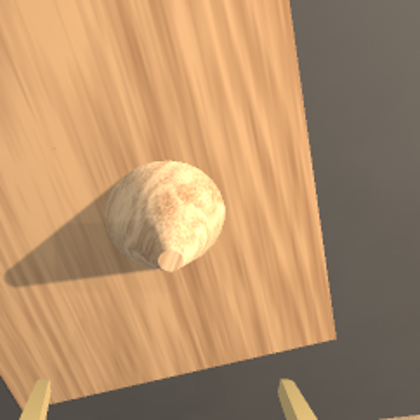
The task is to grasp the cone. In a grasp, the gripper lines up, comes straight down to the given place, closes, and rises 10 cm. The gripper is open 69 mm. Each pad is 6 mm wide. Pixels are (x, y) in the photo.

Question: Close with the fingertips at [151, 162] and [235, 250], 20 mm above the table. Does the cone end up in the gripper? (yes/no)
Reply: no
